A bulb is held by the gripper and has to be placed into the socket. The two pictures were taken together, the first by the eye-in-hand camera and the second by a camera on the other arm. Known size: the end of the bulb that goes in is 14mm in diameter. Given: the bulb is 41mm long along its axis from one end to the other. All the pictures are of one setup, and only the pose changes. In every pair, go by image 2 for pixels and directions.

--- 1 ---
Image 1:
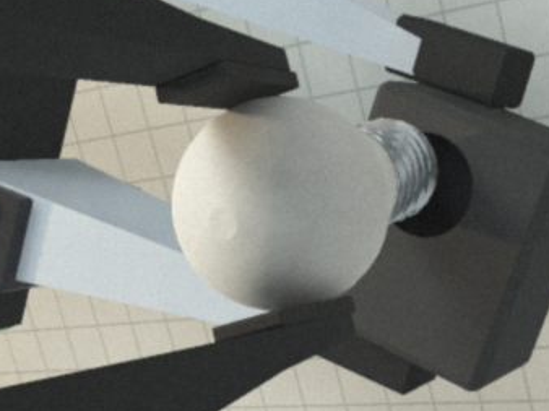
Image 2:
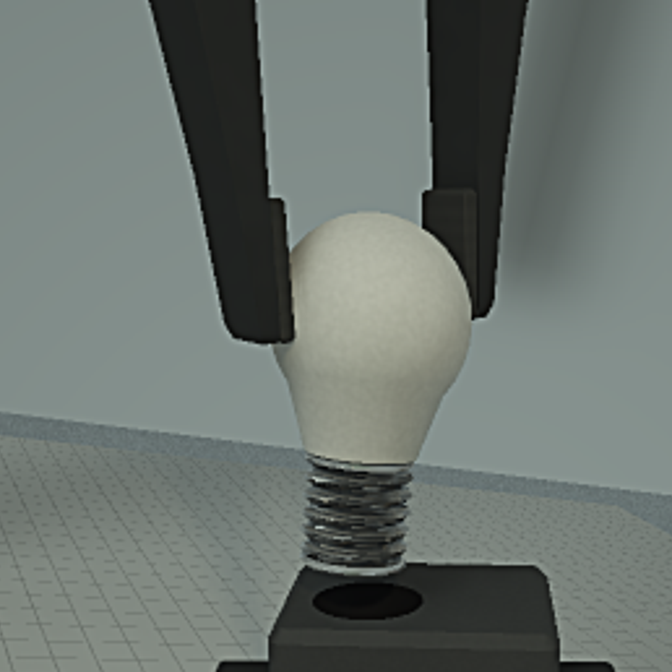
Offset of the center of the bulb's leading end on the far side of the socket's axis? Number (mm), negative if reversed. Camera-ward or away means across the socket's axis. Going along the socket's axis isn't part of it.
-2.5

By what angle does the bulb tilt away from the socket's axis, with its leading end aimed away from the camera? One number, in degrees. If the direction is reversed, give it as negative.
-3
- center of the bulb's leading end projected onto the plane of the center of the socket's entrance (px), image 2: (353, 607)

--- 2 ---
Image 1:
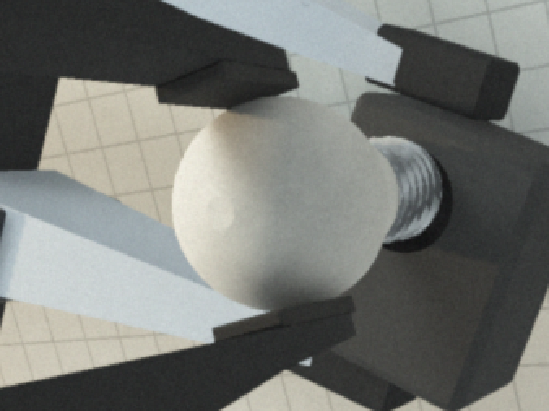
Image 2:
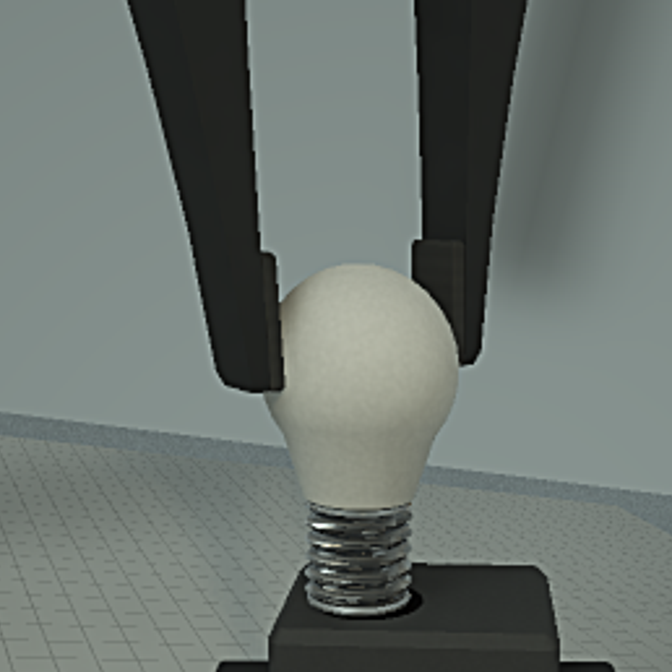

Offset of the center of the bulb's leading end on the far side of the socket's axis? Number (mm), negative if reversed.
-1.0

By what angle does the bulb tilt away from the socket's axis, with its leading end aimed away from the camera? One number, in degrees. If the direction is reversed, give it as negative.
-1
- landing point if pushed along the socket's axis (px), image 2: (358, 603)

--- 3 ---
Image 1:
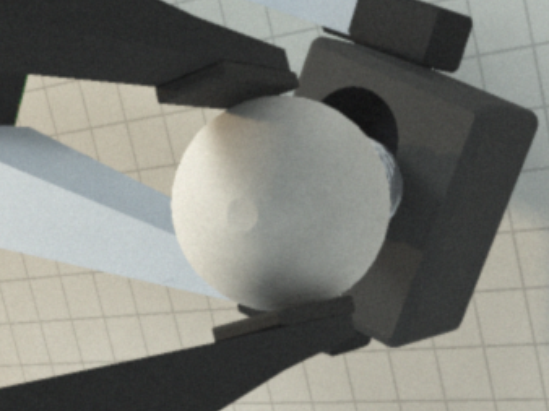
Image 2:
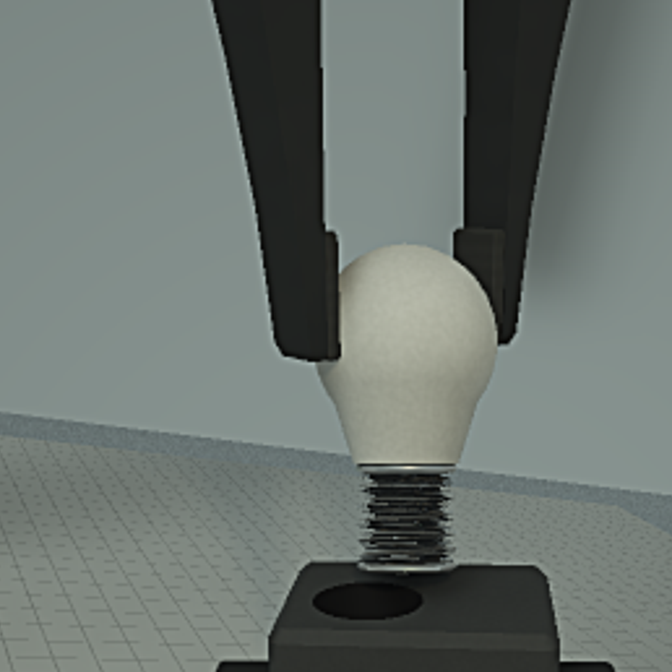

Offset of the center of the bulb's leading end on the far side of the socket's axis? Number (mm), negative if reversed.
4.1

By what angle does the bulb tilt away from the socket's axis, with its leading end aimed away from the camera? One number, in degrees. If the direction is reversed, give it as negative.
-14
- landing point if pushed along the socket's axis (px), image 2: (407, 589)

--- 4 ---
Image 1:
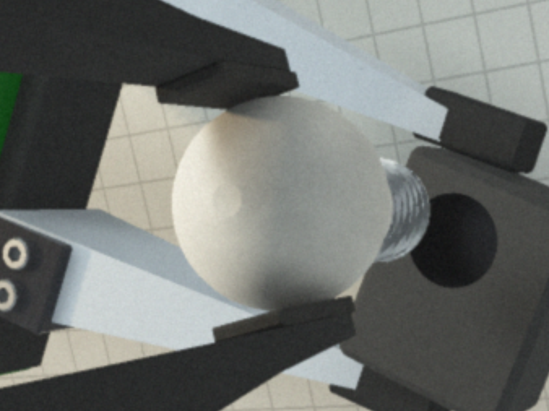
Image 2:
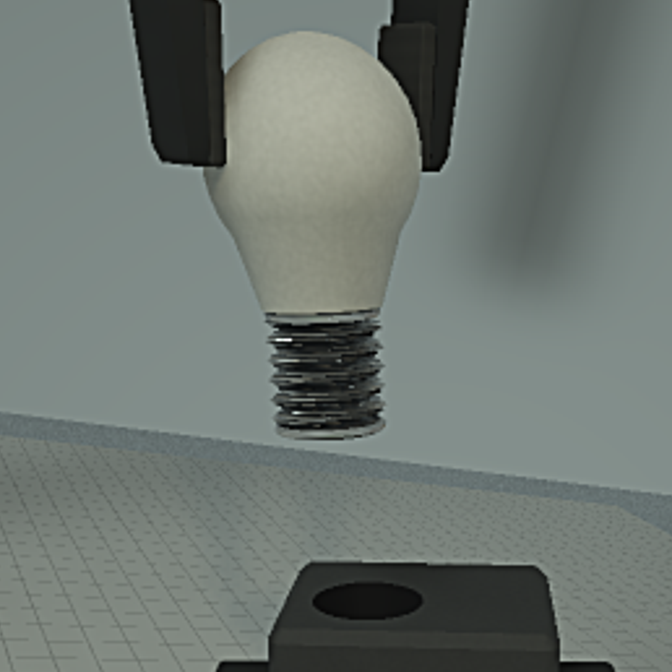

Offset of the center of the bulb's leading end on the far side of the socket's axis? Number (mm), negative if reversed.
-2.5

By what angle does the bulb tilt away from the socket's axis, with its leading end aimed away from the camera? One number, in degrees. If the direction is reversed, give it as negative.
-1
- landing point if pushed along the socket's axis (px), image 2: (336, 607)

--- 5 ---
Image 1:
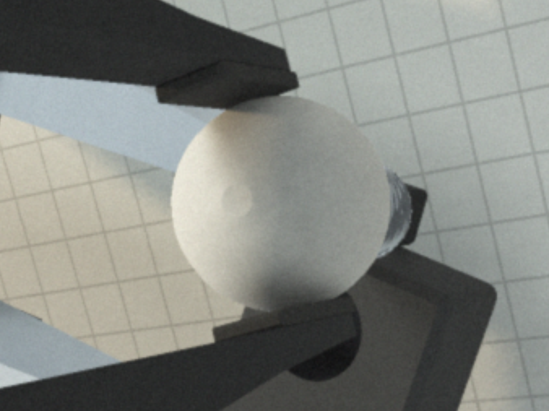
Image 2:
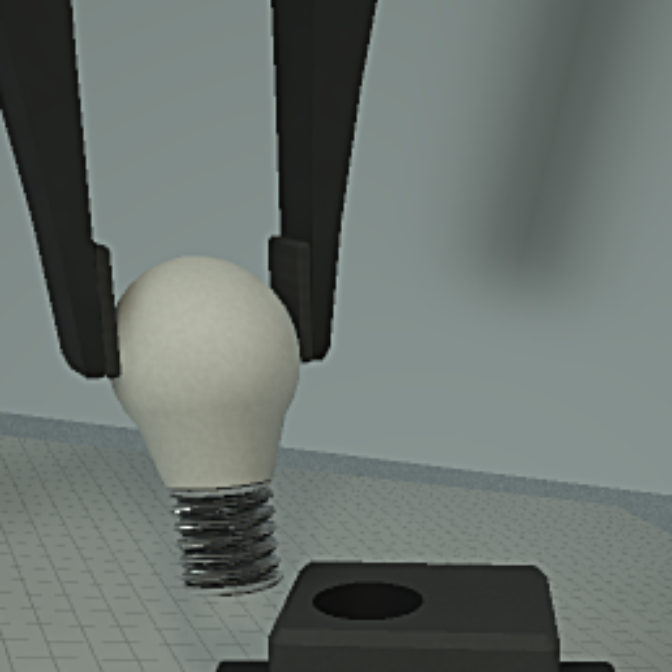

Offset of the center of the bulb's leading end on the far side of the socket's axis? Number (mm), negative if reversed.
5.1

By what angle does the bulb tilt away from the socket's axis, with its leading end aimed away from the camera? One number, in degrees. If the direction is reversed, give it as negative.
-7
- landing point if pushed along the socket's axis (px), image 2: (233, 592)
